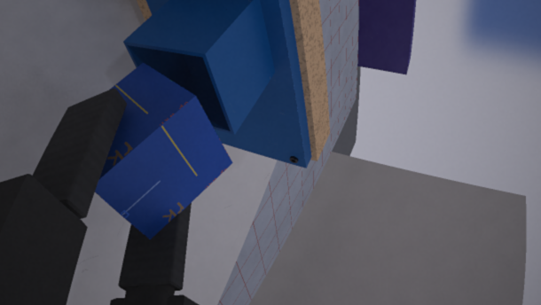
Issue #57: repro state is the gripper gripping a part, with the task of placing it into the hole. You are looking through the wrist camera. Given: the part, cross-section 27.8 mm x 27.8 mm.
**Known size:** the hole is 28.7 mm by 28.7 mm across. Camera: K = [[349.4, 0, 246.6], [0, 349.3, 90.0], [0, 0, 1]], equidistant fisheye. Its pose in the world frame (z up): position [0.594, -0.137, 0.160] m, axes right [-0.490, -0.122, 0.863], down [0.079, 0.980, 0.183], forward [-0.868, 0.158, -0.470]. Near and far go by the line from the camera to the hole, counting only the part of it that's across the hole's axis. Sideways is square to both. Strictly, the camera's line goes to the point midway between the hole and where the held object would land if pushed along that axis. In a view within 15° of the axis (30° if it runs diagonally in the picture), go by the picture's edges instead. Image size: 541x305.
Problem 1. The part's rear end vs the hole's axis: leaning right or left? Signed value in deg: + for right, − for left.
-10

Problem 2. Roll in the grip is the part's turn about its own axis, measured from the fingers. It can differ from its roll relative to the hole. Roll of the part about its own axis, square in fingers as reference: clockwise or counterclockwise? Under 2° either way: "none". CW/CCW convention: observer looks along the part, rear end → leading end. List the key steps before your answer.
Across its leading end, its midline runs from (166, 76) to (204, 141)
Square in the fingers, that would run from (163, 75) to (208, 144)
So it's rolled about 8° clockwise
Answer: clockwise

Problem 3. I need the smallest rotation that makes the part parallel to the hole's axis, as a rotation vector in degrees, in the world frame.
[11, -14, -3]

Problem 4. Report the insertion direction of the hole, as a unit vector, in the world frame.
[-0.78, -0.62, 0.00]

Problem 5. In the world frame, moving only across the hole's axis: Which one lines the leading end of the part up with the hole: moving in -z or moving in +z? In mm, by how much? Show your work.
Move right ≈ -6.4 mm, along [-0.43, 0.55, 0.72]
Move away from the camera ≈ 1.3 mm, along [-0.45, 0.56, -0.70]
z: -6.4 × 0.72 + 1.3 × -0.7 = -5.5 mm
Answer: -z, 5.5 mm

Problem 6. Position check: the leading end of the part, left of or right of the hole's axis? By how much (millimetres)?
right, 6.4 mm

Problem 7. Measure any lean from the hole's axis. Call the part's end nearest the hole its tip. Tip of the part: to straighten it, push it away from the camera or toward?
Away

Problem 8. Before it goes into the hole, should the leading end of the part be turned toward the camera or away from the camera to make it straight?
away
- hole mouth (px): (178, 88)
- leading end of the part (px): (187, 112)
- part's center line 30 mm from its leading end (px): (108, 181)
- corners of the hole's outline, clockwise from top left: (127, 45), (202, 57), (230, 131), (161, 111)
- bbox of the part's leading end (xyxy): [143, 62, 233, 162]
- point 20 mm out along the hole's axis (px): (137, 137)
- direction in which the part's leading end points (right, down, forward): [0.69, -0.62, 0.37]
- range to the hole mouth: 10.4 cm
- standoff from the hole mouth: 4.9 mm
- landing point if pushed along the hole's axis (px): (196, 100)
